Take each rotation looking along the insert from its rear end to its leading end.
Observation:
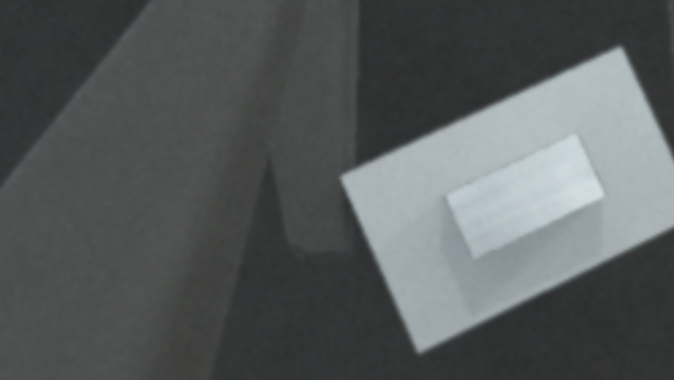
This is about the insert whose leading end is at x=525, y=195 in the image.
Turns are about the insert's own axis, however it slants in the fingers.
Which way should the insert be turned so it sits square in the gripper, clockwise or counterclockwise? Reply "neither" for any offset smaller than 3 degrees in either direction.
Counterclockwise
